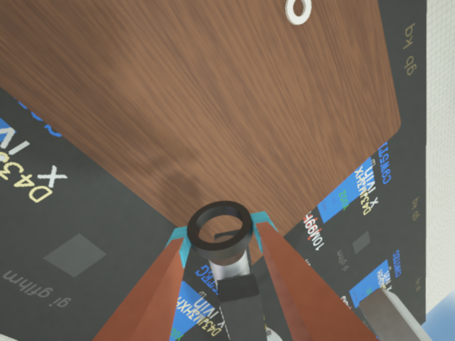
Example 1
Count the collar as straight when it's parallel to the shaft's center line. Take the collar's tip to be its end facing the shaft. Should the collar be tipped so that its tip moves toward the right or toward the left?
Its tip should move toward the left.
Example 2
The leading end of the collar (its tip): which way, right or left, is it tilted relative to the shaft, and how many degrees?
Right, 2°
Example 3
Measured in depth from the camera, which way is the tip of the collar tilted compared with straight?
Away from the camera
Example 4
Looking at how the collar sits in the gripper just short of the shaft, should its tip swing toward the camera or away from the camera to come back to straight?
Its tip should swing 5° toward the camera.
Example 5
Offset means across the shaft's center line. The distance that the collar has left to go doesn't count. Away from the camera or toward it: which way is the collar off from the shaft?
away
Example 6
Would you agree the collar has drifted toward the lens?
No
